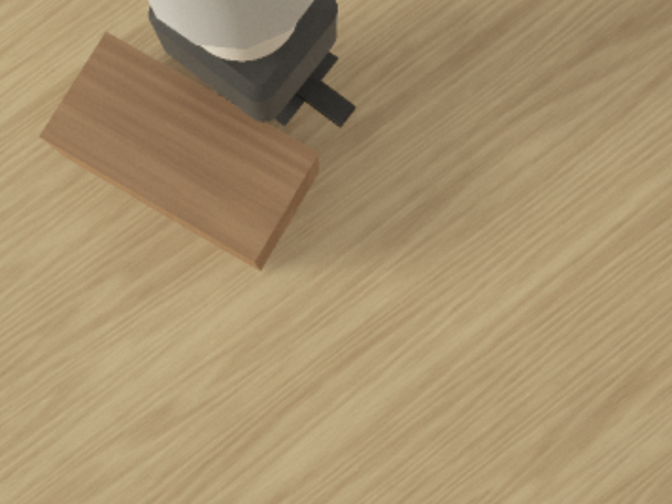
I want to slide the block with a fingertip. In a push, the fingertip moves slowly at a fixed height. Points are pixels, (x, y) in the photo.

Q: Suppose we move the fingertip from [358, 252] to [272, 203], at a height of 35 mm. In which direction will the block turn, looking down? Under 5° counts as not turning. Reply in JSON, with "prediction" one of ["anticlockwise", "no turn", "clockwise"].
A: {"prediction": "no turn"}
